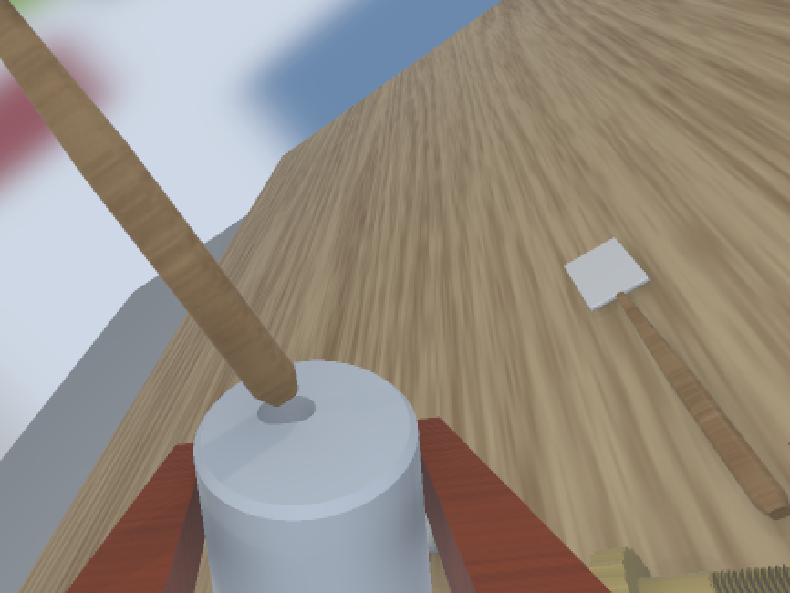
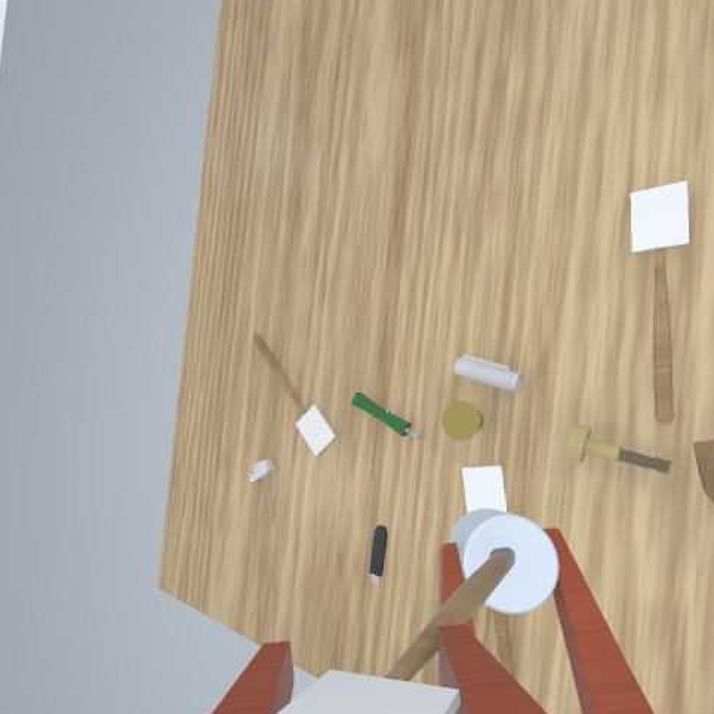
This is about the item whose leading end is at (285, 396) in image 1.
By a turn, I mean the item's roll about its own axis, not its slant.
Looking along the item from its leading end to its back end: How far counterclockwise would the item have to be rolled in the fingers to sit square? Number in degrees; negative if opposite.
+1
